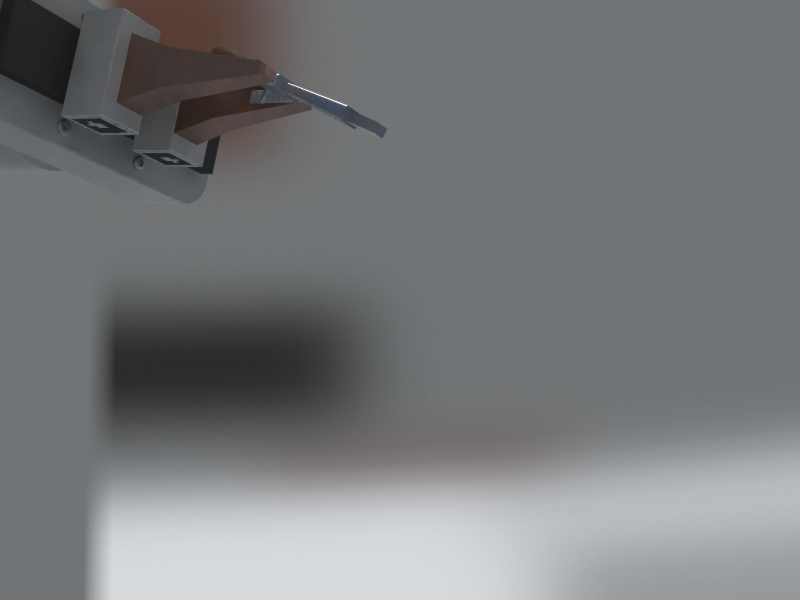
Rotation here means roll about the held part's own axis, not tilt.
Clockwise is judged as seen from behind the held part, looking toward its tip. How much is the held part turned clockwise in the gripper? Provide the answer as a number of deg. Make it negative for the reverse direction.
-0.6
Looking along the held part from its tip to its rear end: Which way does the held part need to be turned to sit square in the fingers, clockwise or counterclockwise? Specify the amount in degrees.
0.6° counterclockwise
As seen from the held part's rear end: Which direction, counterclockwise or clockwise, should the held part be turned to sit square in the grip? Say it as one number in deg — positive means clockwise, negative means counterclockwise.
0.6
